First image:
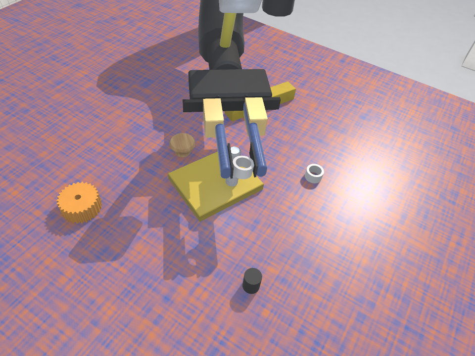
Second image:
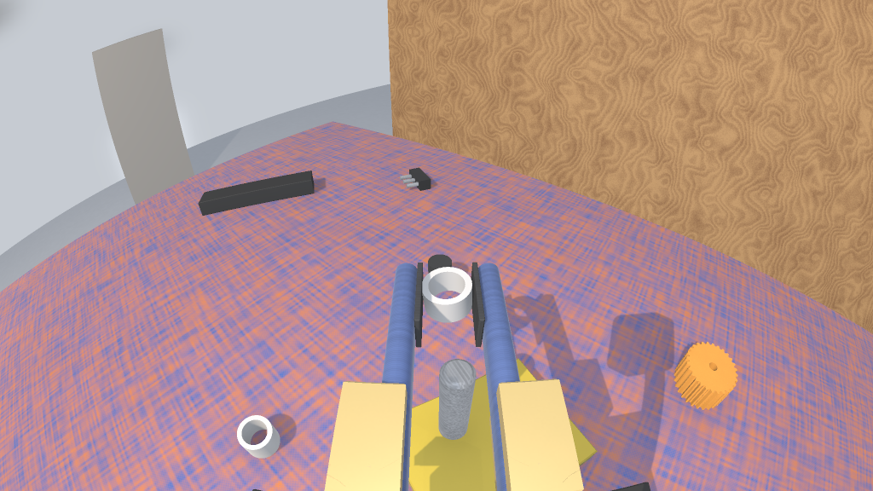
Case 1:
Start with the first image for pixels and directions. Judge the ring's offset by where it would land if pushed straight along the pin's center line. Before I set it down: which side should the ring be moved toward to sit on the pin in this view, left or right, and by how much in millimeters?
Left, 10.2 millimeters
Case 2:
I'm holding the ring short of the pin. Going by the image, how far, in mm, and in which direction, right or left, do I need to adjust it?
10.2 mm, left
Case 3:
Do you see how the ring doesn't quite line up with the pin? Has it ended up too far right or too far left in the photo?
It's ended up too far right.
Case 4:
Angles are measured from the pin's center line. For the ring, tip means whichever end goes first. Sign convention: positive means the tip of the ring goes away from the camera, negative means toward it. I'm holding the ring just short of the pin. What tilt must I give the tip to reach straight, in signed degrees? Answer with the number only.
6
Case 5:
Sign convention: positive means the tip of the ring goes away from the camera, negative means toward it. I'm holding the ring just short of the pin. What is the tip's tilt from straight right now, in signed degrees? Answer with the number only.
-6
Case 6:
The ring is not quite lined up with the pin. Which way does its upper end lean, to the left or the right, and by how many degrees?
To the right, 4°
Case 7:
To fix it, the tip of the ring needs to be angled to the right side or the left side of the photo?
It needs to be angled to the right side.
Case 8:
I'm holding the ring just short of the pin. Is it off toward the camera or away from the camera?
It's off toward the camera.
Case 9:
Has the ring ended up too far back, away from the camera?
No
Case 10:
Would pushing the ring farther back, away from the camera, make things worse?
No
